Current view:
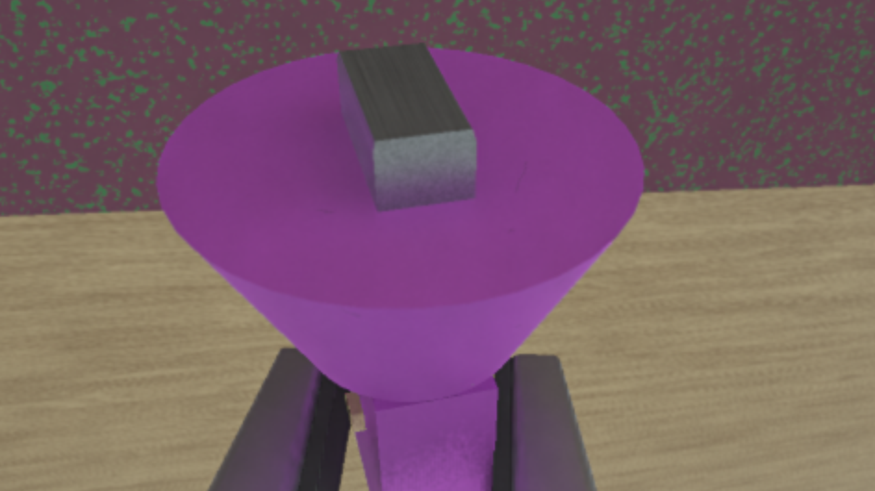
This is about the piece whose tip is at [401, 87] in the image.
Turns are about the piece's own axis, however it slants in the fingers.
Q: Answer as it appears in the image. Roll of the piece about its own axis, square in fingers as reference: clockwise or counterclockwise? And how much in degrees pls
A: Counterclockwise, 17°
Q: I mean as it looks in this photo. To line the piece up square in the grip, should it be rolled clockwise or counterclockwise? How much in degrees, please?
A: Clockwise, 17°
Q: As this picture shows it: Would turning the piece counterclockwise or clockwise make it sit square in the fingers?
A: Clockwise
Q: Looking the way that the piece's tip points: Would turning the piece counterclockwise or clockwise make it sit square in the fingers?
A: Counterclockwise
